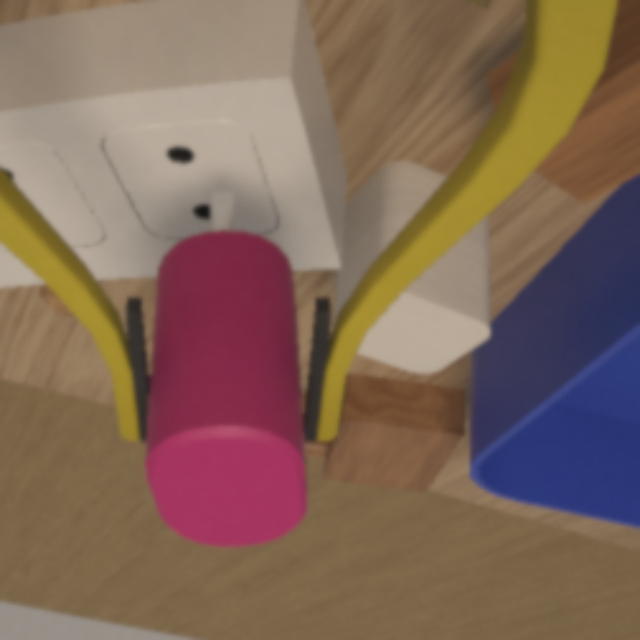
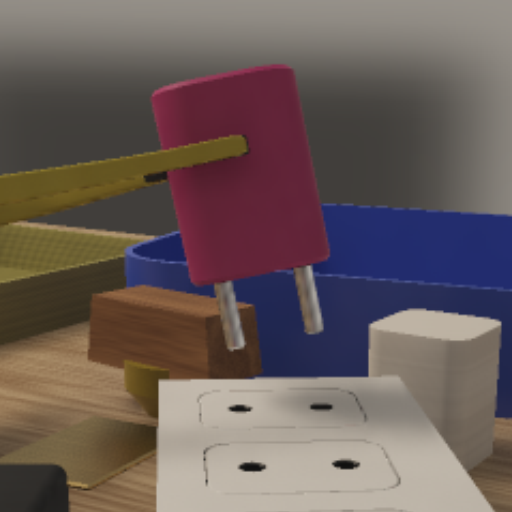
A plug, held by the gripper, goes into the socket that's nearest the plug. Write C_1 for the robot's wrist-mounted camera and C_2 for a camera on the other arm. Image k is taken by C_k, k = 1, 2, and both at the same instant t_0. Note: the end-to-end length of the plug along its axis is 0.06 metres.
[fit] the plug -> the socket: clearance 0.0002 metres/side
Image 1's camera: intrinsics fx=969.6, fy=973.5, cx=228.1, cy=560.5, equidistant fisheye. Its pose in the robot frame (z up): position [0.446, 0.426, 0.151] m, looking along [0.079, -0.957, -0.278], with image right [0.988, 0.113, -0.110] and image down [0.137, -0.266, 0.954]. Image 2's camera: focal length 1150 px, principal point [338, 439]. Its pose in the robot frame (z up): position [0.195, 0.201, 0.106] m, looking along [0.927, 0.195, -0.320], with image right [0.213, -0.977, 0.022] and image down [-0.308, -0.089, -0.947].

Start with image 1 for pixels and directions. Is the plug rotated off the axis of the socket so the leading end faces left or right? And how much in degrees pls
left, 5°
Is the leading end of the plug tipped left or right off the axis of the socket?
left
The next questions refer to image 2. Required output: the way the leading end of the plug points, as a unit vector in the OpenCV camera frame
[0.19, 0.96, 0.19]
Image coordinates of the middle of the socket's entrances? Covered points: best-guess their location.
[281, 407]
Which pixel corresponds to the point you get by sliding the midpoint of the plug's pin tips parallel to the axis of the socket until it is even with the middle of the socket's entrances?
[275, 396]
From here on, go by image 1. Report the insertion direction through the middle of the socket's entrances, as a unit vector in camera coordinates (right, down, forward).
[0.11, -0.95, 0.28]
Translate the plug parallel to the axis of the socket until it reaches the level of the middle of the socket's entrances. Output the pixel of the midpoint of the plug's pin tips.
[236, 180]
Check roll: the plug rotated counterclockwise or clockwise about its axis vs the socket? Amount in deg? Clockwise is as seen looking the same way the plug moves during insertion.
clockwise, 6°
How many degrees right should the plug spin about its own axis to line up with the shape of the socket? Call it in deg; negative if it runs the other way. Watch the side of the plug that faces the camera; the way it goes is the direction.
-6
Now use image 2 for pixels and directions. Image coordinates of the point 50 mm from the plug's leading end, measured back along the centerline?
[231, 126]
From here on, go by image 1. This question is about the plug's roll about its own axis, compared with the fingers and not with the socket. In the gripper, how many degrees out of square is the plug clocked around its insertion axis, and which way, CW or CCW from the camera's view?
7° CCW
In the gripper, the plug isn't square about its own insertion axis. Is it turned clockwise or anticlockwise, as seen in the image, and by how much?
anticlockwise, 7°
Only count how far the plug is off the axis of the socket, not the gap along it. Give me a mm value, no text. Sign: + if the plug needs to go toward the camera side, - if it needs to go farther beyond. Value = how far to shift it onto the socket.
-3.5
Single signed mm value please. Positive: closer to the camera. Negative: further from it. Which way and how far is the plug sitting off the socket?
3.5
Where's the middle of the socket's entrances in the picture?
[193, 184]
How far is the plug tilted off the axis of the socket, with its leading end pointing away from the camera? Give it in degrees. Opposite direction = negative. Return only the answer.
14
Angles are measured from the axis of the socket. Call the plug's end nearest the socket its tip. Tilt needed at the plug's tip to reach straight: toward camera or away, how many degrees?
Toward, 14°
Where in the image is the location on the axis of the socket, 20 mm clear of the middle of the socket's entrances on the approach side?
[180, 264]
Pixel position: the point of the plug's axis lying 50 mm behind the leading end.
[228, 442]
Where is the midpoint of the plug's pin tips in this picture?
[228, 235]
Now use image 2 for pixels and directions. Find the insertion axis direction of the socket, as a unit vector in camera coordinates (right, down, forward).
[-0.02, 0.95, 0.32]
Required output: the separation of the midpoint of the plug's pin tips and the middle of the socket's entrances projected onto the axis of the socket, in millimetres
13.9 mm
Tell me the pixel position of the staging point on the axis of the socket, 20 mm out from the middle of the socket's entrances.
[281, 323]
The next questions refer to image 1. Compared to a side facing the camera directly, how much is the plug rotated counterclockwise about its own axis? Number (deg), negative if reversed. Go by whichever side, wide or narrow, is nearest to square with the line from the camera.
7
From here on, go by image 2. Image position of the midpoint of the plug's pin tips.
[276, 340]
